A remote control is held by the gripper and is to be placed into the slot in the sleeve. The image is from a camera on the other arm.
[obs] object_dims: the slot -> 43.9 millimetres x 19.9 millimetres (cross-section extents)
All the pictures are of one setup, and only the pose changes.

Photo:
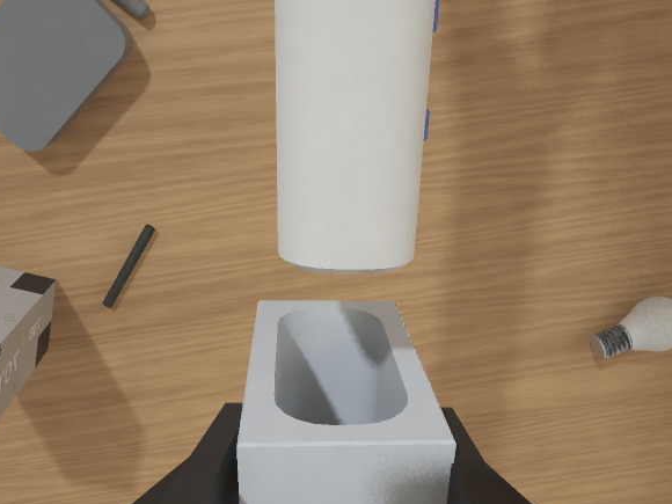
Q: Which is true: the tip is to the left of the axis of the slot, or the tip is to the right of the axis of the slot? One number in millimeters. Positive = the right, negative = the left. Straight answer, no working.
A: 0.0
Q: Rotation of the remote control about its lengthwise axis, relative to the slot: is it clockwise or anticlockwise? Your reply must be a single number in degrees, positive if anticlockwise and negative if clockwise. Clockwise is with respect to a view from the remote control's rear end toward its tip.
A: 0
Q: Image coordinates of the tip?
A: (338, 233)
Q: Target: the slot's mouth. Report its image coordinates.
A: (335, 354)
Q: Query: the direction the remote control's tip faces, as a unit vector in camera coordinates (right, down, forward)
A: [-0.03, 0.91, 0.42]

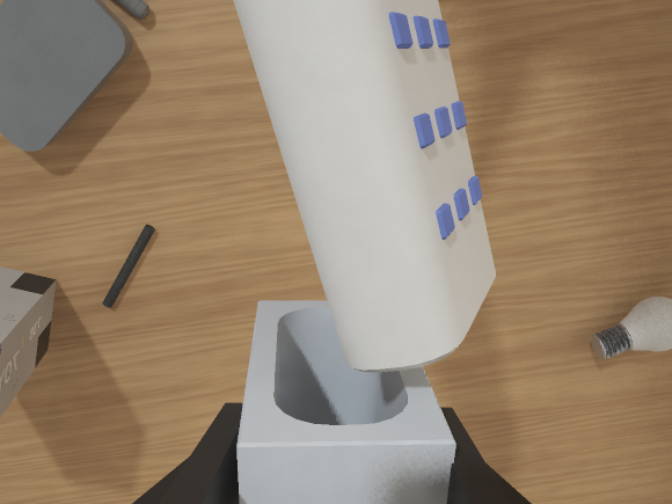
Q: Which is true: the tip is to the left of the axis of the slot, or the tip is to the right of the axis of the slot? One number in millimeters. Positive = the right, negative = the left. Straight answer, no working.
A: +15.3
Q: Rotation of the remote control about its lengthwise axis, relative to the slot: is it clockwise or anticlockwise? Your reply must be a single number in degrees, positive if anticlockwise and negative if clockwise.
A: -27
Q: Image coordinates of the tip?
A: (429, 316)
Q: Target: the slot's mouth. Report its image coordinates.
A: (335, 354)
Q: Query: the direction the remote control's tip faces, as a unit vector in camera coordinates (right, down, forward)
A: [0.28, 0.90, 0.32]

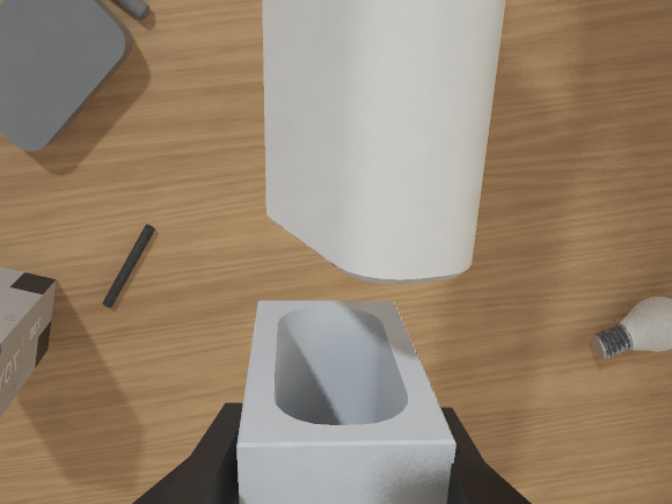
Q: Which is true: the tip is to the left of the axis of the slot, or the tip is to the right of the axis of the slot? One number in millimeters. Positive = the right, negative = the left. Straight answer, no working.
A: +2.6
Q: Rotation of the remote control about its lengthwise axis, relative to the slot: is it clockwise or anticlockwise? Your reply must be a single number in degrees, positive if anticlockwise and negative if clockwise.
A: +20
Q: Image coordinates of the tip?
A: (355, 239)
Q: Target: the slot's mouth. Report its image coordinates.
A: (335, 354)
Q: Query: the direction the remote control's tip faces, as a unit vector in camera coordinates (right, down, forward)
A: [-0.03, 0.91, 0.42]

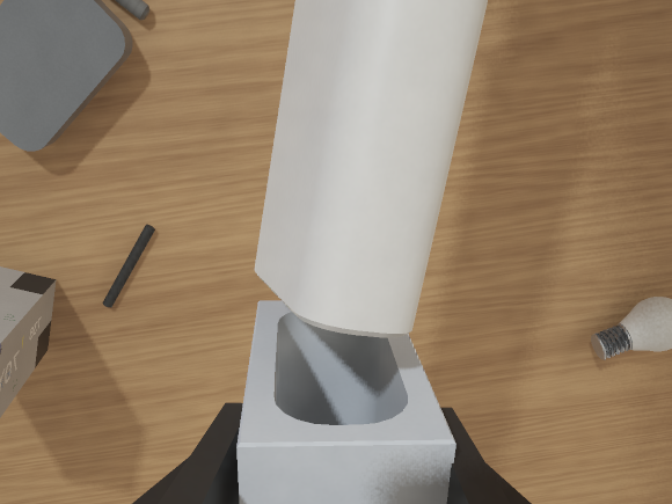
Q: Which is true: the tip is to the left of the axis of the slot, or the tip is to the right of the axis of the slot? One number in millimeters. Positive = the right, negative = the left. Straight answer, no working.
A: -2.2
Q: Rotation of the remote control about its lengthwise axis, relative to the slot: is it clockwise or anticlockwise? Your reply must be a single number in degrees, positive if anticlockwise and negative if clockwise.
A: +14
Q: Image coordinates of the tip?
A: (323, 300)
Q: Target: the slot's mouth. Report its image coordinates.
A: (335, 354)
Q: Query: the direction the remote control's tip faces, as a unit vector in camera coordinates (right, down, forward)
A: [-0.19, 0.95, 0.26]

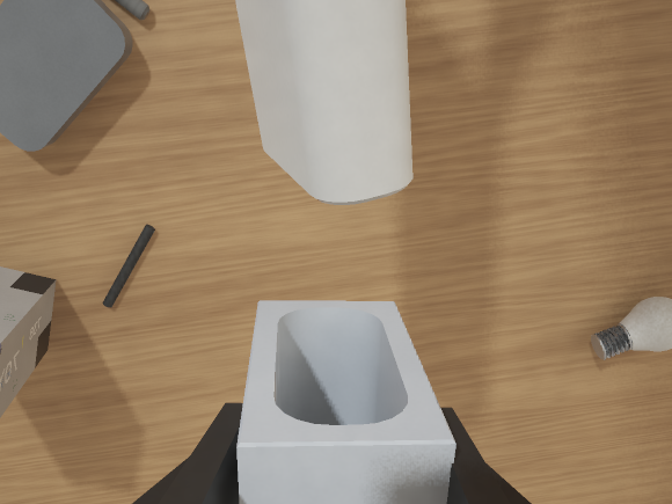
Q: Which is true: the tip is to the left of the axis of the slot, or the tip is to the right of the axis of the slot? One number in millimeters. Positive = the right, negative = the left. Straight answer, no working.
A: -1.5
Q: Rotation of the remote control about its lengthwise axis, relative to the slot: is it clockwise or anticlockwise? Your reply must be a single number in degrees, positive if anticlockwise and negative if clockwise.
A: +17
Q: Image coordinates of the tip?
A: (331, 164)
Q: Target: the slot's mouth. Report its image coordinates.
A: (335, 354)
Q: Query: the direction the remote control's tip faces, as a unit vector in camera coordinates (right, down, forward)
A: [0.11, 0.80, 0.59]

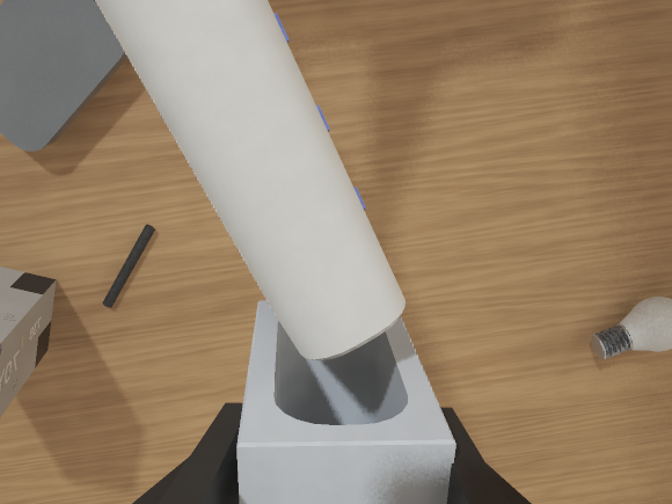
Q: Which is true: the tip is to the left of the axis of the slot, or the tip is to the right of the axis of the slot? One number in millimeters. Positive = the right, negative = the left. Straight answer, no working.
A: -0.9
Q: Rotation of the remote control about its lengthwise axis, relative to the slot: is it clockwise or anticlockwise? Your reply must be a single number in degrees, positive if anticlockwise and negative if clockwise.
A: +13
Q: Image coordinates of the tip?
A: (331, 306)
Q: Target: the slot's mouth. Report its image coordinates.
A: (335, 354)
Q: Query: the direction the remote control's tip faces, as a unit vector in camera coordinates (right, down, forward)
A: [0.43, 0.81, 0.41]

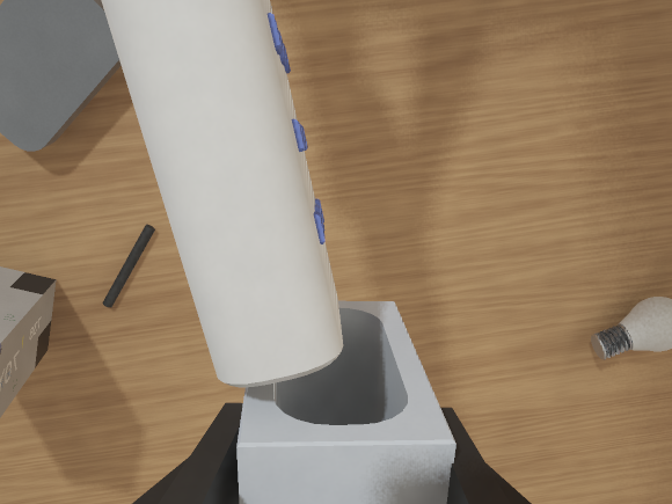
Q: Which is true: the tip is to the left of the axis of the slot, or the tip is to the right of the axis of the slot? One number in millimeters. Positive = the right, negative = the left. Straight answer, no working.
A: -8.0
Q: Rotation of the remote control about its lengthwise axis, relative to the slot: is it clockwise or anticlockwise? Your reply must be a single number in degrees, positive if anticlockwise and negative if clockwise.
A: -2
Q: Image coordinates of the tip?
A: (287, 335)
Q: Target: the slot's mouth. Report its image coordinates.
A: (335, 354)
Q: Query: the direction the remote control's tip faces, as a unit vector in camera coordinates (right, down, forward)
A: [0.22, 0.92, 0.32]

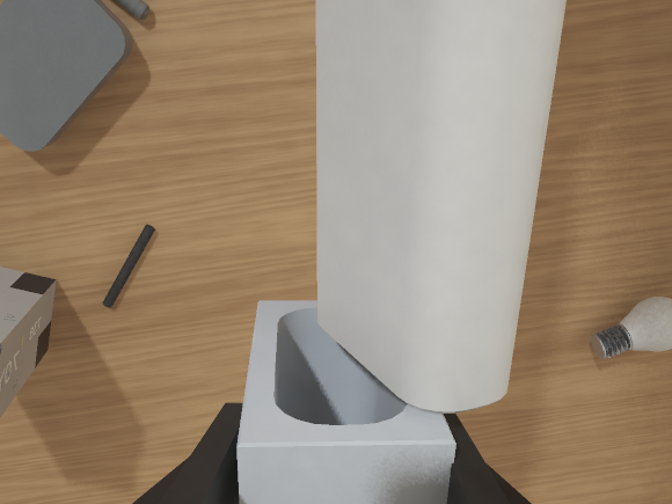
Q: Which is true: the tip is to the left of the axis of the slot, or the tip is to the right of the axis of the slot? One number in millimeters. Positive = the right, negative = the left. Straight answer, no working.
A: +11.2
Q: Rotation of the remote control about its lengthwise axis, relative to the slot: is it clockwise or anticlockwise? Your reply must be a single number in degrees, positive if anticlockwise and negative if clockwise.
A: +21
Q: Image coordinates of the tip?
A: (401, 352)
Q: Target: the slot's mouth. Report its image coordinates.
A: (335, 354)
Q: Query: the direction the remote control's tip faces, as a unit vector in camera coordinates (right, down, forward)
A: [-0.01, 0.90, 0.43]
